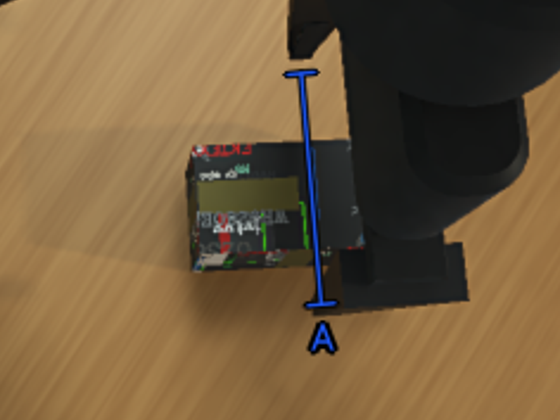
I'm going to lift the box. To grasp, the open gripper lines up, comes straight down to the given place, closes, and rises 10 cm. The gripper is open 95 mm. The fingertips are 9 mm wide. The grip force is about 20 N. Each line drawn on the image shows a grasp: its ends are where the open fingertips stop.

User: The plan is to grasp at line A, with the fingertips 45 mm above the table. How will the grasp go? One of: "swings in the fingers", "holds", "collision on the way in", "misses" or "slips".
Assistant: misses
